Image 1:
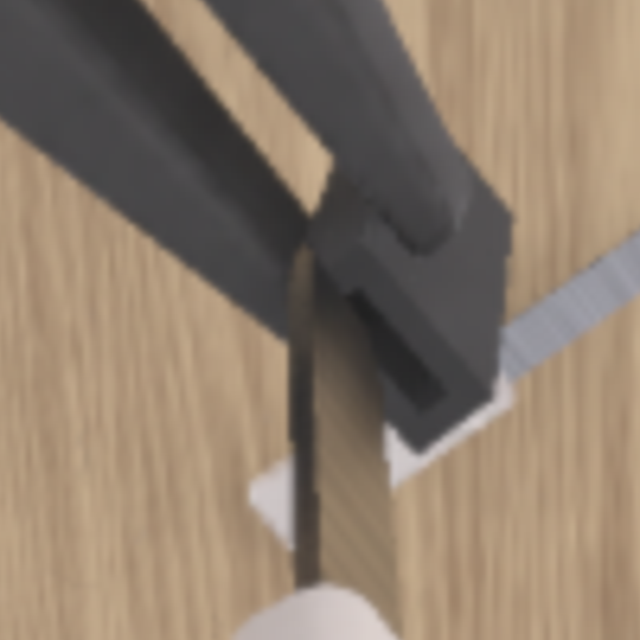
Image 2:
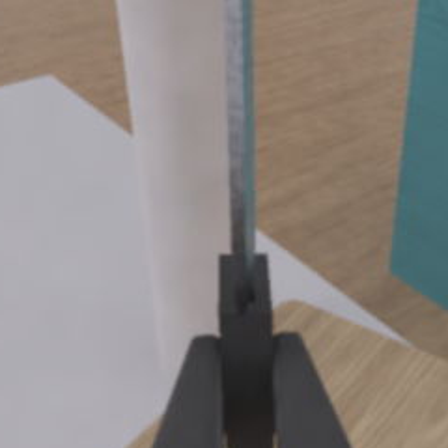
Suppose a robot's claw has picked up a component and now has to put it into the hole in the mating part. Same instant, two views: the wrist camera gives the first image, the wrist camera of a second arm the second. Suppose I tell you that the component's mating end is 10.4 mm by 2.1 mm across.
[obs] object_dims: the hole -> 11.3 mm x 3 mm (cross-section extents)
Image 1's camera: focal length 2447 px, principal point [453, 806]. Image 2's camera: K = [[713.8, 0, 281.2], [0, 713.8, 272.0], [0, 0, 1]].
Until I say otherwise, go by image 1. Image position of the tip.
[332, 289]
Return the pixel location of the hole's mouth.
[390, 351]
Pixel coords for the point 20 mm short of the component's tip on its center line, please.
[339, 422]
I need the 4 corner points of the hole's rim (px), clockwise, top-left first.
[329, 309], [358, 286], [449, 393], [421, 415]
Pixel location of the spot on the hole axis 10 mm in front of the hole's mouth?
[380, 397]
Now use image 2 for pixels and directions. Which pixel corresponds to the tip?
[245, 302]
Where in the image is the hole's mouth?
[244, 281]
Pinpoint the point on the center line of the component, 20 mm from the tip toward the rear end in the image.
[242, 172]
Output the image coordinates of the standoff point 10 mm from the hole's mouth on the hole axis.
[242, 227]
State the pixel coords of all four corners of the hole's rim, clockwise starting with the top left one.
[234, 262], [252, 261], [254, 302], [235, 303]
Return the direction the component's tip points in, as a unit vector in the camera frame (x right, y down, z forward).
[0.00, 0.92, 0.39]
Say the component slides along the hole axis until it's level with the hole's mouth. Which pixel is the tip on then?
[245, 307]
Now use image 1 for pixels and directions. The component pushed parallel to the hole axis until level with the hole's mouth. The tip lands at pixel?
[333, 285]
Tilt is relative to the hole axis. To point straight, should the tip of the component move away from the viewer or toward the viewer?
away
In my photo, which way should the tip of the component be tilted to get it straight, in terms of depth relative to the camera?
Away from the camera
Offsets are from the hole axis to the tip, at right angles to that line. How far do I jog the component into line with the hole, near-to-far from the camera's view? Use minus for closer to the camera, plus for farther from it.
+4.0 mm
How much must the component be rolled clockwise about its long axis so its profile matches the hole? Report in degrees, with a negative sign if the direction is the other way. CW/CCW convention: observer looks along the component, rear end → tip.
-9
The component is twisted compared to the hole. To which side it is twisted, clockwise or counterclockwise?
Clockwise
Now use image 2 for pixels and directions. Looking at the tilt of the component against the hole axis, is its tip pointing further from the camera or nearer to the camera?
nearer
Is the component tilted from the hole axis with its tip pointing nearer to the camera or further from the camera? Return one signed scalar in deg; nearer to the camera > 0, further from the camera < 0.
11
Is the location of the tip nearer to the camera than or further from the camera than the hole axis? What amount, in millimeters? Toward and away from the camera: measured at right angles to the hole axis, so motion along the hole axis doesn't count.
6.9 mm nearer
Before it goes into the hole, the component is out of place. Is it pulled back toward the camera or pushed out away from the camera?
Pulled back
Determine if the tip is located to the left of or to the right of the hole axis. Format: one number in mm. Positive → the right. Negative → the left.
0.0
